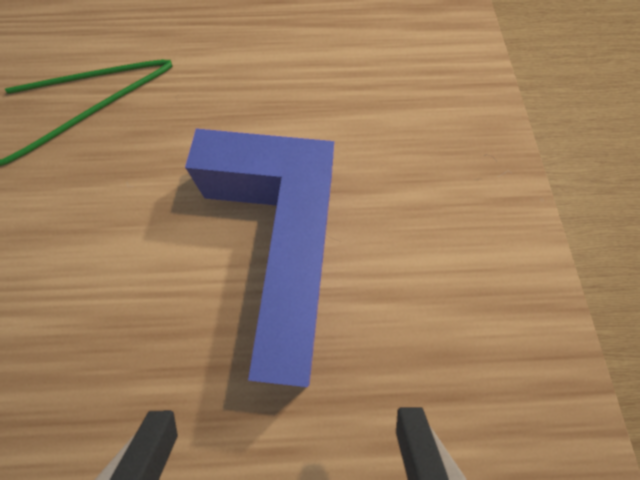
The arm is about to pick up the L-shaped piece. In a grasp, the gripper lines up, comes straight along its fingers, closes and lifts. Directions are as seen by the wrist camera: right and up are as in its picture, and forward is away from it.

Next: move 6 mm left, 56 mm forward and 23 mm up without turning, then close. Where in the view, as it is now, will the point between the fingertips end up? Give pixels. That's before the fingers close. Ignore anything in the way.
(284, 312)

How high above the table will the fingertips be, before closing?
19 mm

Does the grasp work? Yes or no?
Yes
